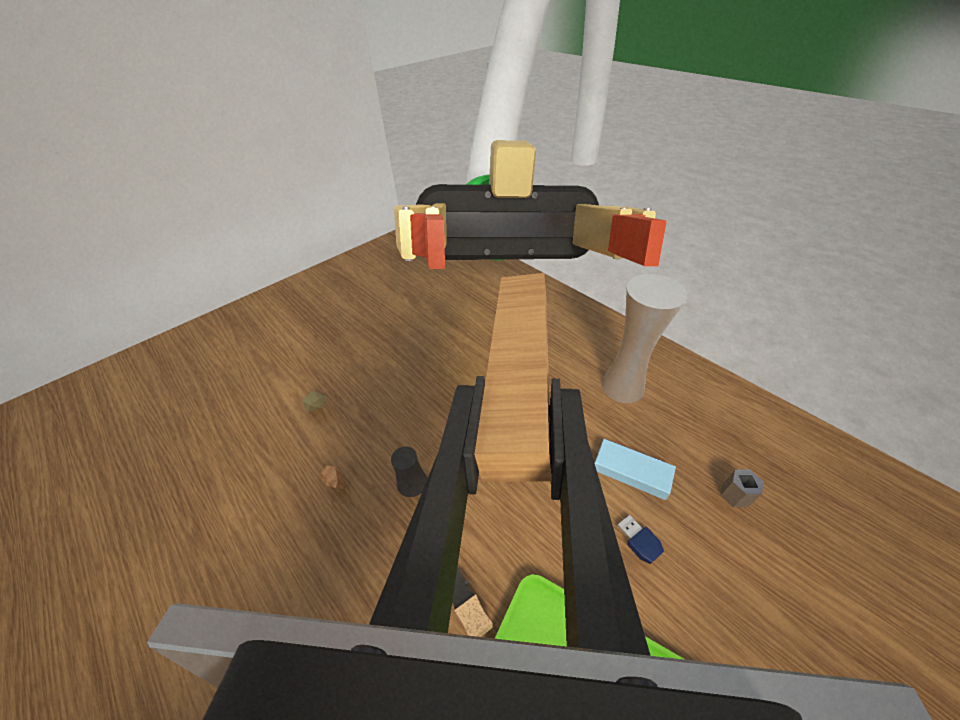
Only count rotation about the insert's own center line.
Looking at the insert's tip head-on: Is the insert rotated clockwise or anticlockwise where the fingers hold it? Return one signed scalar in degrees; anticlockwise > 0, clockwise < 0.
-7
